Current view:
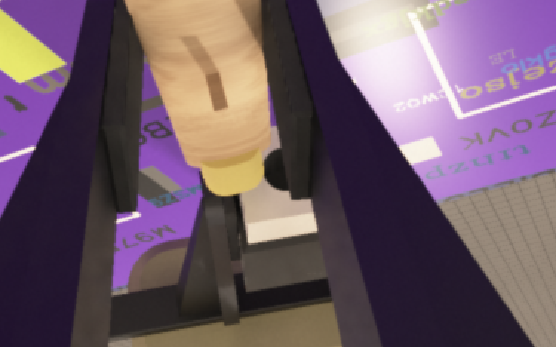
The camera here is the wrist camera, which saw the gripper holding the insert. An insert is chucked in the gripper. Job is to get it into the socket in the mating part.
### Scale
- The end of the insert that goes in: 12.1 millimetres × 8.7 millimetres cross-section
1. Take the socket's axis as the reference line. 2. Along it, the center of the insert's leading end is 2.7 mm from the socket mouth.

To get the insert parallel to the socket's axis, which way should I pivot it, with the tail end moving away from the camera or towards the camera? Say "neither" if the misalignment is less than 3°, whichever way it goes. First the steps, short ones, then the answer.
Tip at (234, 174)
50 mm back along its center line: (204, 40)
If it were straight, that would be at (221, 38)
The difference has a component of 2.4 px towards the camera
At about 5.88 px/mm, that's 2.4 / 5.88 = 0.4 mm
Its tail end leans asin(0.4 / 50) = 0° that way
=> neither
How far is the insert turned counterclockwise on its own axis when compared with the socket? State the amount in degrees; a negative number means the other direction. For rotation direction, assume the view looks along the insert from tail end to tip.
3
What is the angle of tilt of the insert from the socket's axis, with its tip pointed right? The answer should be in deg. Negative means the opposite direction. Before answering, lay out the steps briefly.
Tip at (234, 174)
50 mm back along its center line: (204, 40)
If it were straight, that would be at (221, 38)
The difference has a component of 16.7 px left
At about 6.97 px/mm, that's 16.7 / 6.97 = 2.4 mm
Its tail end leans asin(2.4 / 50) = 3° that way, so its tip points right
=> 3
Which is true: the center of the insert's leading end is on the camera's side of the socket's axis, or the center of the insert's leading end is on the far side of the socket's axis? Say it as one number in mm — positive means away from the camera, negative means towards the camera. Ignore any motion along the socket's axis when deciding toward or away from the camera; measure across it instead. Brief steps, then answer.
Tip at (234, 174), socket at (294, 167)
Gap along the axis ≈ 2.7 mm
Pushed straight in, it lands at (234, 179)
Its miss has a component of 12.0 px towards the camera
Scale that way ≈ 4.59 px/mm
Offset = 12.0 / 4.59 = 2.6 mm
=> -2.6
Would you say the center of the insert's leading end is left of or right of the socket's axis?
left
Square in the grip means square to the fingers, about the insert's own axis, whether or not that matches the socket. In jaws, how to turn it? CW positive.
+8°
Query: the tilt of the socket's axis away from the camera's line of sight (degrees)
23°
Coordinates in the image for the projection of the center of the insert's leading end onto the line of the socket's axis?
(295, 162)
